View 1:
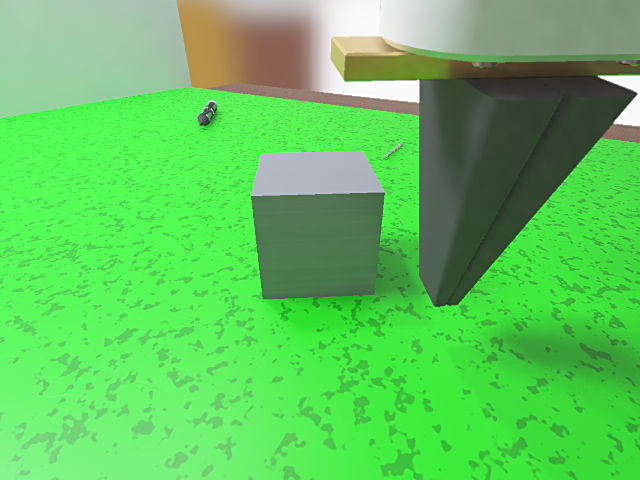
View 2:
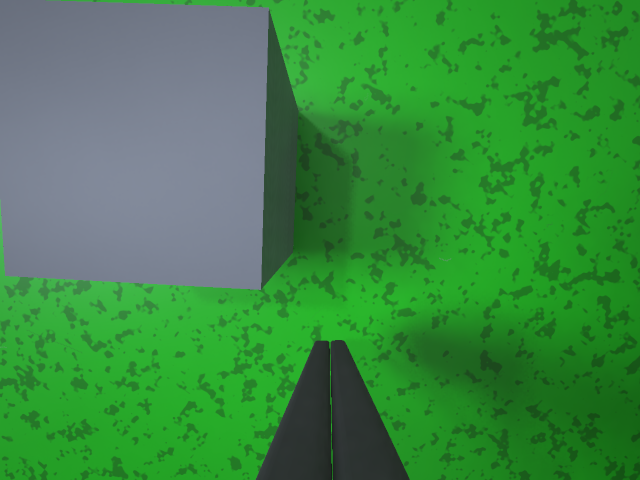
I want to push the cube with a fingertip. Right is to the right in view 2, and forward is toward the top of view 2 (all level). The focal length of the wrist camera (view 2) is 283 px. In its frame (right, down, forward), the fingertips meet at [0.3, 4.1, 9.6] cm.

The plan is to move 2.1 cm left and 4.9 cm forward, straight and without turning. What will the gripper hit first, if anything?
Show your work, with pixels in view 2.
Path of the gripper's tip: [330, 361] to [266, 217]
Height above the table: 2.8 cm to 2.8 cm
After 2.6 cm, a finger hits the cube at [260, 288].
Answer: The cube
